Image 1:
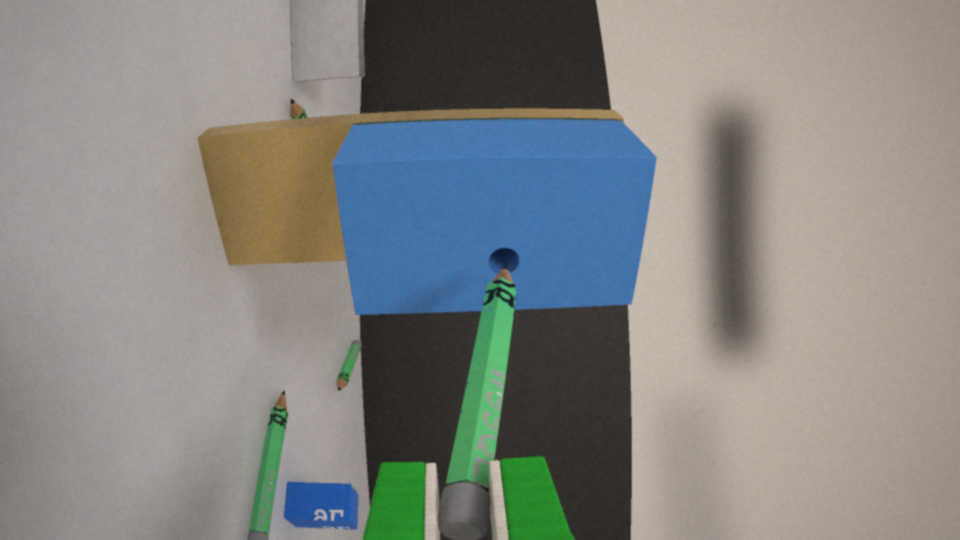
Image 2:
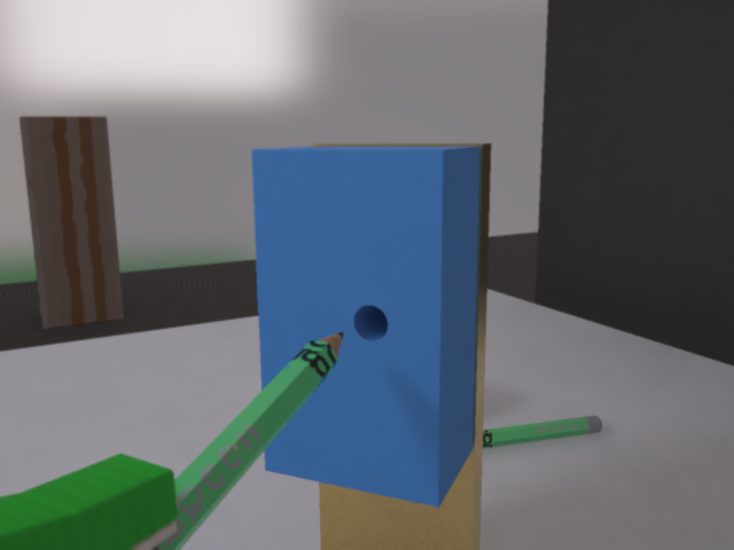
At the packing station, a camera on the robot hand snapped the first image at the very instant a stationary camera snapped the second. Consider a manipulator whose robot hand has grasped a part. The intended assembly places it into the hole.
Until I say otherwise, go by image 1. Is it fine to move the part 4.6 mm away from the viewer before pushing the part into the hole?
Not yet. Tilt the part's back end 11° to the right, pivoting on its leading end. Then make that move, and push it straight in.
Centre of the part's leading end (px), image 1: (505, 267)
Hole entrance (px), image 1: (503, 261)
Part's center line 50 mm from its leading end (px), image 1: (488, 367)
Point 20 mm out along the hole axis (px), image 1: (509, 292)
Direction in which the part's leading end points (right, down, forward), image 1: [0.13, -0.55, 0.83]
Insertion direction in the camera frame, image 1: [-0.06, -0.55, 0.83]
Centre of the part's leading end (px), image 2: (342, 333)
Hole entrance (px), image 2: (370, 323)
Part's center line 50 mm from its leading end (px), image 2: (255, 428)
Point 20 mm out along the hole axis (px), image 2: (343, 341)
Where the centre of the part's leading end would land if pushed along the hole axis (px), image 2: (357, 323)
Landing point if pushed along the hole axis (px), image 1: (502, 250)

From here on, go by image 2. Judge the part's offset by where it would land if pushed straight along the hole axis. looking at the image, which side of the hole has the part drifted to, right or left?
left
